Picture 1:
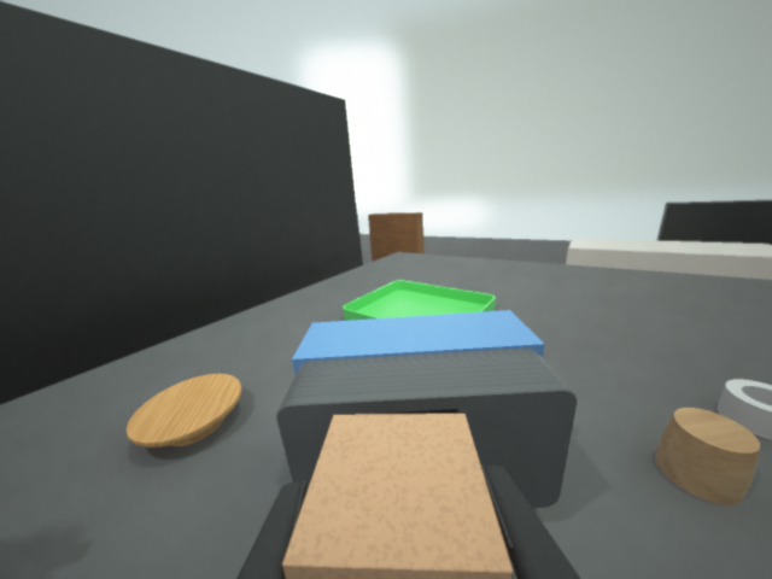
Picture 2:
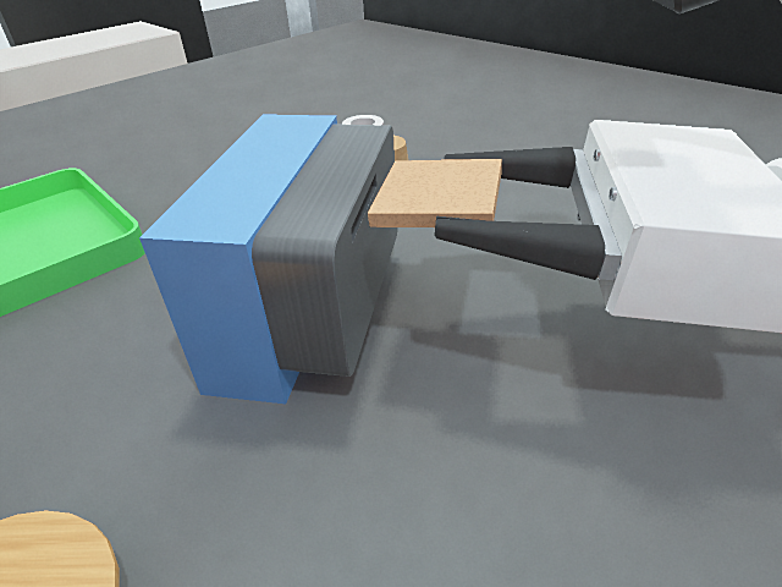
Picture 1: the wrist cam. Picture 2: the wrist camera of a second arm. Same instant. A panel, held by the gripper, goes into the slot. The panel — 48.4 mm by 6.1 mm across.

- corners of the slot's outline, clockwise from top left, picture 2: (375, 173), (376, 186), (352, 242), (351, 228)
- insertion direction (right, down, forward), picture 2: [-0.98, -0.07, 0.16]
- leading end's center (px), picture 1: (398, 420)
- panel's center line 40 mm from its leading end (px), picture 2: (479, 190)
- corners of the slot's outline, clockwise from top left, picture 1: (338, 415), (458, 409), (458, 422), (340, 428)
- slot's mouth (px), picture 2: (365, 205)
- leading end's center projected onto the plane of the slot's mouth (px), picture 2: (364, 190)
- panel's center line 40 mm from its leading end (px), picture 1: (395, 540)
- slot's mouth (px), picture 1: (398, 418)
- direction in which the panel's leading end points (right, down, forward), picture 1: [0.06, -0.26, 0.96]
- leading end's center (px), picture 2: (383, 191)

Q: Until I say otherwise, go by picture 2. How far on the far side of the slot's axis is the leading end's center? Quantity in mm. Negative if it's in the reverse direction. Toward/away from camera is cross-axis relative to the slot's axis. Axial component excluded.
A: -3.2

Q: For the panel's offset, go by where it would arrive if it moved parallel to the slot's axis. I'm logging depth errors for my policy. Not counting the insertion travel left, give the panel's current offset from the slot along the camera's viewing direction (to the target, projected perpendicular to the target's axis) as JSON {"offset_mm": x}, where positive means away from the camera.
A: {"offset_mm": -3.2}

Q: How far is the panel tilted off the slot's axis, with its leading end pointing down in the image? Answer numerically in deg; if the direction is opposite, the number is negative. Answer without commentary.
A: 3

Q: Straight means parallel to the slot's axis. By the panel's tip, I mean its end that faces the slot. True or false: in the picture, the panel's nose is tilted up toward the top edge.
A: False

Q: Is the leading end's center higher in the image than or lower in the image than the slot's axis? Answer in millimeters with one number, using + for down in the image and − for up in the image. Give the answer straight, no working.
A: -6.3

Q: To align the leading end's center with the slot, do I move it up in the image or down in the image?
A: down
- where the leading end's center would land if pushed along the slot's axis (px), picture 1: (397, 405)
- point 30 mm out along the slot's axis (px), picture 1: (401, 492)
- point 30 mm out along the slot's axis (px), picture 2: (434, 208)

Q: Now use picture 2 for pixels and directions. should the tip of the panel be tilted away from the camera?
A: no

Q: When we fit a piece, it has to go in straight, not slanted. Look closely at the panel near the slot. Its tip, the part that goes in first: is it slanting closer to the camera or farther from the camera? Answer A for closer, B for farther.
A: B
